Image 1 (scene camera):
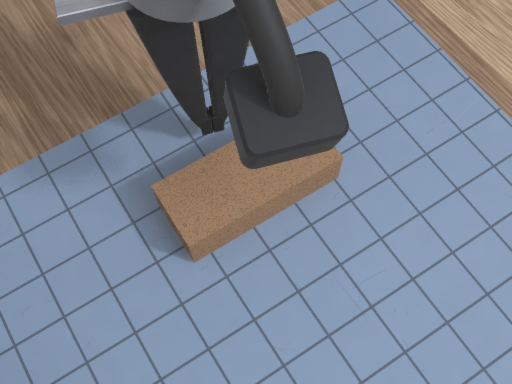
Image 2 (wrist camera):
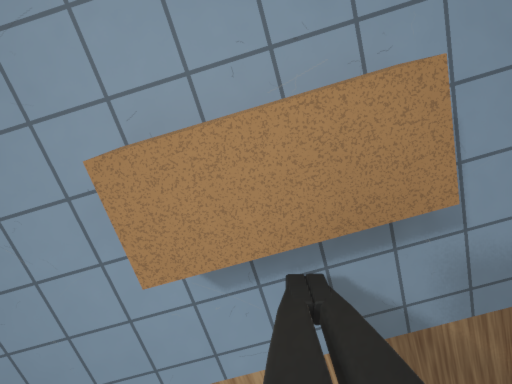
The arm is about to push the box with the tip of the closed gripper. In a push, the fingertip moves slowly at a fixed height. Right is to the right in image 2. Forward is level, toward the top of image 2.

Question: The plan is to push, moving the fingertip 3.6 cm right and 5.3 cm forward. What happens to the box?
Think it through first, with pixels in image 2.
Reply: The push goes from (304, 284) to (423, 139).
In image 2, it goes mostly up.
The center of mass is at (274, 173).
The push's line passes right of the center of mass.
Pushing up, right of the center of mass, turns it counterclockwise.
Answer: It slides, and turns counterclockwise by about 20° (seen from above).

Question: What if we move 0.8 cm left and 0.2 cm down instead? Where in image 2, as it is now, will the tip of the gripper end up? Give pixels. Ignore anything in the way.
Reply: (281, 280)

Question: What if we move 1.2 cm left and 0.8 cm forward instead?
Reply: (273, 265)

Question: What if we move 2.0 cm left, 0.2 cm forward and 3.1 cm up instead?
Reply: (251, 348)
